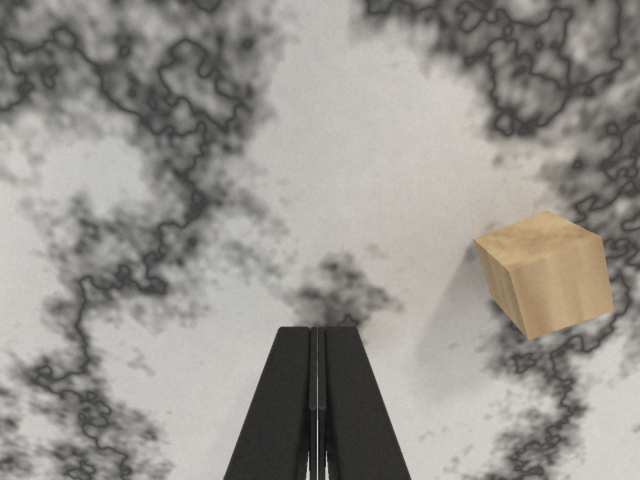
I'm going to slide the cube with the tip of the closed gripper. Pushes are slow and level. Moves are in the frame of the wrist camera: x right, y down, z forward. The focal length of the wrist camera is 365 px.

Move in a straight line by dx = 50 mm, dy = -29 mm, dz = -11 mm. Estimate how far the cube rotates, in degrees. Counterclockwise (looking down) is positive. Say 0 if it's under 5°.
-24
